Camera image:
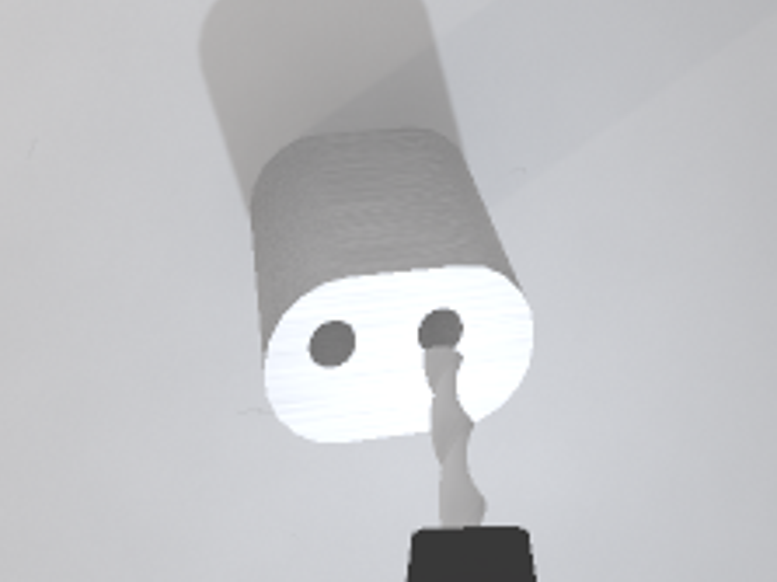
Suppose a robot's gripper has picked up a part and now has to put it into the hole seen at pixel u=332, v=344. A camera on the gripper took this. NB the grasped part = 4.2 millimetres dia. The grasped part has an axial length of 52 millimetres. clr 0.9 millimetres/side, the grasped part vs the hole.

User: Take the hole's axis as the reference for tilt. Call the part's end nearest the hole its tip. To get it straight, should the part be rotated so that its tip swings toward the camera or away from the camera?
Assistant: Toward the camera

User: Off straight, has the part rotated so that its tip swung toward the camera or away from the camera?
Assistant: Away from the camera

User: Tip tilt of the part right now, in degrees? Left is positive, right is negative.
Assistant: -6°

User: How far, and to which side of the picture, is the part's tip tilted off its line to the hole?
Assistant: 6° to the right

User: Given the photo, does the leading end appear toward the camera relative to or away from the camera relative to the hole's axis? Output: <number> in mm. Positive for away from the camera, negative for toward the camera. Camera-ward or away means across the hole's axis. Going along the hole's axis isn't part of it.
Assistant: -14.0

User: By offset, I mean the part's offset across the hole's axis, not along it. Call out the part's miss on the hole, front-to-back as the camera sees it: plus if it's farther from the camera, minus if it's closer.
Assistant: -14.0 mm
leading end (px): [442, 355]
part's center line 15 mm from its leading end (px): [455, 455]
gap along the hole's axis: 27.9 mm
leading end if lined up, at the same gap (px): [364, 525]
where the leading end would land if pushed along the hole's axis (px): [397, 206]
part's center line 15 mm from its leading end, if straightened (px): [476, 466]
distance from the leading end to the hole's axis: 18.2 mm
